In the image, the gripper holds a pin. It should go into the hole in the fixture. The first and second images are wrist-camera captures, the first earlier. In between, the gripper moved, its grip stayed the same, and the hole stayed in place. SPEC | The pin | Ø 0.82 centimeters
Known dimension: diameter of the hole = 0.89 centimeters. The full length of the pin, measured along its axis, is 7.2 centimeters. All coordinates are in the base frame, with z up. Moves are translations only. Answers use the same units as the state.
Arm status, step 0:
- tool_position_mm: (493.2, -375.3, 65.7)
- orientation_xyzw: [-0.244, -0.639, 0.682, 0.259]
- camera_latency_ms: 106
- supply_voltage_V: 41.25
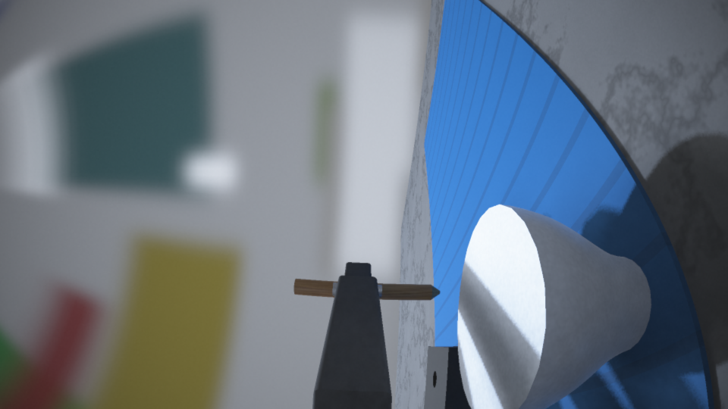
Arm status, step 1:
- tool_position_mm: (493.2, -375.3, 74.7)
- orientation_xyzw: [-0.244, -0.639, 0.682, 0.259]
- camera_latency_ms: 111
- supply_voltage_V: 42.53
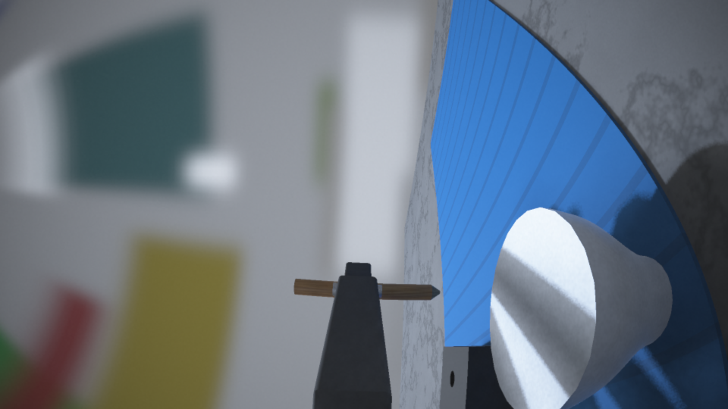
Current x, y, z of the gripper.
(493.2, -375.3, 74.7)
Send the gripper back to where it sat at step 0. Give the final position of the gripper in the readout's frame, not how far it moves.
(493.2, -375.3, 65.7)
